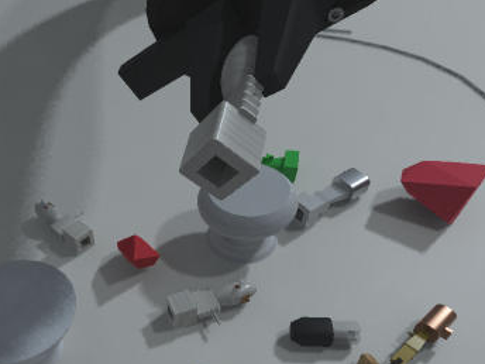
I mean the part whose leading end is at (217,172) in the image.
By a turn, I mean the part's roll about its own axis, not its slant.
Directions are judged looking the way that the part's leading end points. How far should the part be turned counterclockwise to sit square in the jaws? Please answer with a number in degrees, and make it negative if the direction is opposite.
18
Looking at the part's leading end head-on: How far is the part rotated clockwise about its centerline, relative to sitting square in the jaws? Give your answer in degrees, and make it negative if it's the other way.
-18
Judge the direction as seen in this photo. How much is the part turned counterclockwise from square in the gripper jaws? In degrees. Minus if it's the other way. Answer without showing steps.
18
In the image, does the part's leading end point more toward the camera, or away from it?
Toward
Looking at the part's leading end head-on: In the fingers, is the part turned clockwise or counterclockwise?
Counterclockwise
